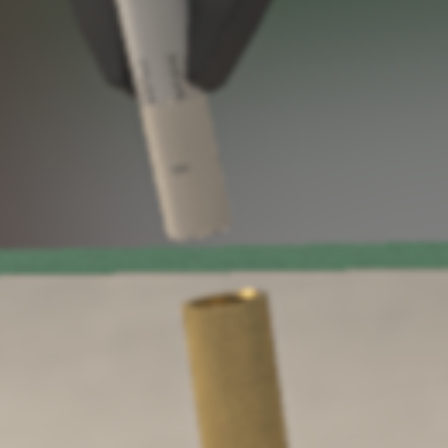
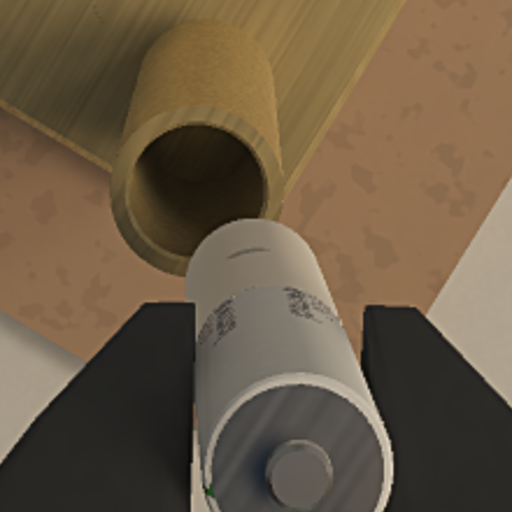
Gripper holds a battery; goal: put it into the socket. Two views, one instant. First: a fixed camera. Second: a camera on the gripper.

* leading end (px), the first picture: (201, 230)
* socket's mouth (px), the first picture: (224, 299)
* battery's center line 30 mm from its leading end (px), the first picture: (163, 53)
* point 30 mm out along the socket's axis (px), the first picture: (199, 118)
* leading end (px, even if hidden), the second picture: (253, 285)
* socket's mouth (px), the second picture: (196, 192)
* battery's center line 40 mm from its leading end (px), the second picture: (292, 448)
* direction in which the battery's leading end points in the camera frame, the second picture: [-0.04, 0.01, 1.00]
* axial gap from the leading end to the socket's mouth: 10.8 mm
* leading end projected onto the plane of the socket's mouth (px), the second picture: (252, 247)
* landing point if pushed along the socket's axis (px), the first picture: (210, 294)
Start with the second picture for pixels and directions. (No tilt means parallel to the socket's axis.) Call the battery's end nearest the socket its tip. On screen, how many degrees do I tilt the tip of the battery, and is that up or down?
4°, up
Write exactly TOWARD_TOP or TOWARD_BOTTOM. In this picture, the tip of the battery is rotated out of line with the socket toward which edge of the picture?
TOWARD_BOTTOM
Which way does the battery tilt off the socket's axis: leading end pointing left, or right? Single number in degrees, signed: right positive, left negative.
-3
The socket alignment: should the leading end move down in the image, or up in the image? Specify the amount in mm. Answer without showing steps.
up, 4.6 mm
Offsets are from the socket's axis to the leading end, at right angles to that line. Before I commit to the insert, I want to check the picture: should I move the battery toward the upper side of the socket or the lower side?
Move it toward the upper side in the picture.
